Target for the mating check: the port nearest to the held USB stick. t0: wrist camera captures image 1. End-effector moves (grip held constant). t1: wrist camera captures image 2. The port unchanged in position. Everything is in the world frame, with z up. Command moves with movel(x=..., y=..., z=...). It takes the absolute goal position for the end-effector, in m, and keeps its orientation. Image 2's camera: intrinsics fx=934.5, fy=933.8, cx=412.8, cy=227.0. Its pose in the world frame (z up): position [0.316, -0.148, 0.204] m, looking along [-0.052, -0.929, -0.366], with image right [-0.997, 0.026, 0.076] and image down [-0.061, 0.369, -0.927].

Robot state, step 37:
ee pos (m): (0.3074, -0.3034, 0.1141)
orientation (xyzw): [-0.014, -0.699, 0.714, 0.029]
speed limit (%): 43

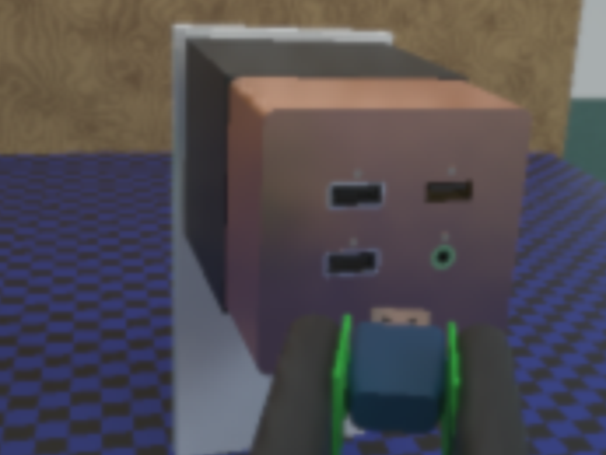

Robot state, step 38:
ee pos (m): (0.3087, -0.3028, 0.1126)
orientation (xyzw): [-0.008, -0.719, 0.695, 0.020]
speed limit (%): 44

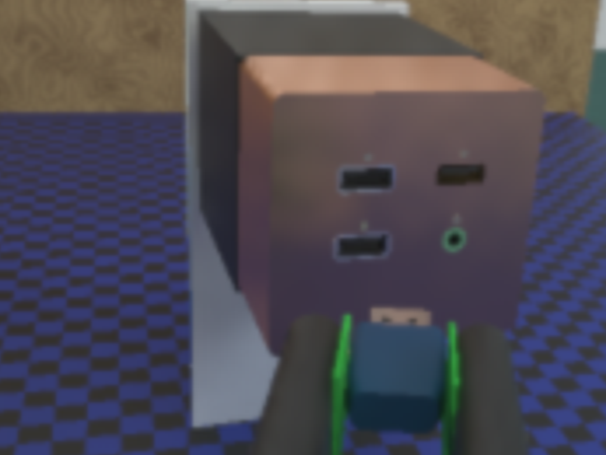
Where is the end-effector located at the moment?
(0.3087, -0.3028, 0.1126)
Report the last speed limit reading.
44%
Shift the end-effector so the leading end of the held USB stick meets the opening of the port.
movel(x=0.3175, y=-0.3318, z=0.1165)
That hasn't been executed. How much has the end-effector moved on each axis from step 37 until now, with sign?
(0.0013, 0.0006, -0.0015)
